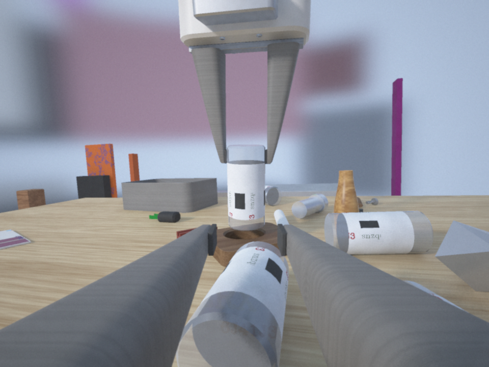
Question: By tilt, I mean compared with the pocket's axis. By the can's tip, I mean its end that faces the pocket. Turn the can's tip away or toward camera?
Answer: toward

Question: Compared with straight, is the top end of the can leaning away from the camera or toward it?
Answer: Toward

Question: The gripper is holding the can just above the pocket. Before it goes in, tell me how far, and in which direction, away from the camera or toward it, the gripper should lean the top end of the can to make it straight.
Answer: 6.6 degrees, away from the camera

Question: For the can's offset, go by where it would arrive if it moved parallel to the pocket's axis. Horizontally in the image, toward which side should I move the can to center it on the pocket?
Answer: The left.

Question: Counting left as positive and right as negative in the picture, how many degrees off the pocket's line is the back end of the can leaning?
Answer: -1.8°

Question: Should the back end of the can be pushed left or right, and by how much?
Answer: Left, 1.8°
